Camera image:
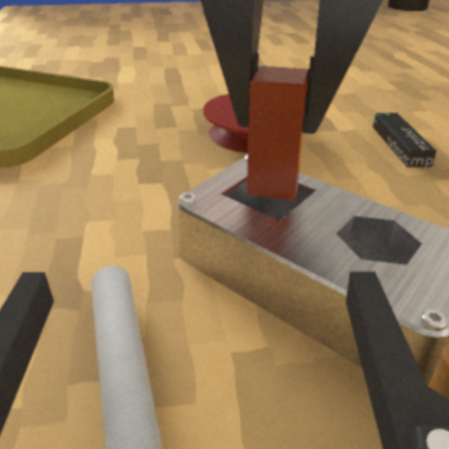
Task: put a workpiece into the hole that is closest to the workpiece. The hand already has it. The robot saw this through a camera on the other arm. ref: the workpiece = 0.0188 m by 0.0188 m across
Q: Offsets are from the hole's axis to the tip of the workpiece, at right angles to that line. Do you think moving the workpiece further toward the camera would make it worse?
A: No

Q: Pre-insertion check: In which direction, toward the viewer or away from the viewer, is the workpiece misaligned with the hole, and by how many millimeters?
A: Away from the viewer, 2 mm

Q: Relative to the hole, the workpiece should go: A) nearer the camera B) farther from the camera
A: A

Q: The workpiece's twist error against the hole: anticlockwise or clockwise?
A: The twist error is anticlockwise.

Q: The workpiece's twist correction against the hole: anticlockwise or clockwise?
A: The twist correction is clockwise.

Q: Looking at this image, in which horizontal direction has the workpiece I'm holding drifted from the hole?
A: To the right.
